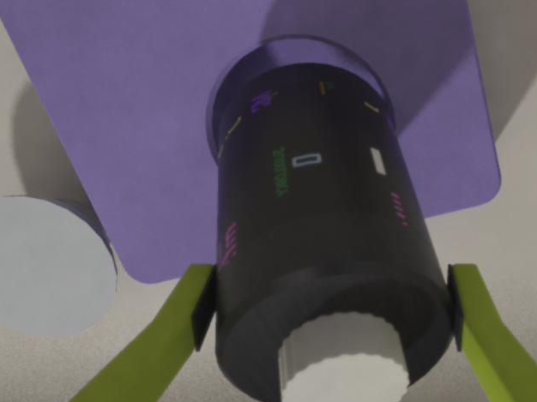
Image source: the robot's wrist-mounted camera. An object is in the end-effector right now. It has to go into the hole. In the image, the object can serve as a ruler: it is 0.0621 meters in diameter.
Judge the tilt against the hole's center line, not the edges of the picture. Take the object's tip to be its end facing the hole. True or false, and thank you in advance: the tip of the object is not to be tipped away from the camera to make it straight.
False

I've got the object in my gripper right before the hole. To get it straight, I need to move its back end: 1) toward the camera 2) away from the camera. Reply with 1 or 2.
1

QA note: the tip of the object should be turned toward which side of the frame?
Right

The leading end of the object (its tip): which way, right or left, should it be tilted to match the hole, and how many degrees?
Right, 15°

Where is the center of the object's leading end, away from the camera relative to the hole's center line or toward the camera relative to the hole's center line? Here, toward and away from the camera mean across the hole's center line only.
toward

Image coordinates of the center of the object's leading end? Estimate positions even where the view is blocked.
[306, 136]

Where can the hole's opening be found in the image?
[300, 131]

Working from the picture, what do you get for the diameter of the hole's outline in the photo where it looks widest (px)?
181 px

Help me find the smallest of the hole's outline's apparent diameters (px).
170 px

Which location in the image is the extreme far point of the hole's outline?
[276, 208]

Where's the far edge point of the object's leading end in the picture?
[282, 194]

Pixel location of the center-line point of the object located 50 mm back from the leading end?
[321, 231]

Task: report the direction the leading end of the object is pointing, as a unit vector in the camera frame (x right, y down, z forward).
[-0.16, -0.67, 0.73]

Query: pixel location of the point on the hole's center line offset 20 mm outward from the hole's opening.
[295, 148]

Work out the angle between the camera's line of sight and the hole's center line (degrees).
18°

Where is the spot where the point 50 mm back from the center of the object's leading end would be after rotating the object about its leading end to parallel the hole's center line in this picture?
[290, 188]

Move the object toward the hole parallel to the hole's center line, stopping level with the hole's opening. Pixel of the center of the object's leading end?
[309, 127]

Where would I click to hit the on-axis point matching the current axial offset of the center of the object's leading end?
[297, 140]

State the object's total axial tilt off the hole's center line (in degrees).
20°
